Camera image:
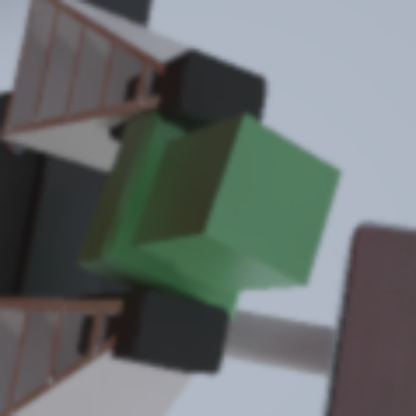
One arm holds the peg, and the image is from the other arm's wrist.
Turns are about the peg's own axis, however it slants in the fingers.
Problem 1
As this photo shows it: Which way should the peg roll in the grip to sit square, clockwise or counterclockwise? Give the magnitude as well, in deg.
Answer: counterclockwise, 10 degrees
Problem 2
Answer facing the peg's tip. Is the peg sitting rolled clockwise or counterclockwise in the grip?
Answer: clockwise
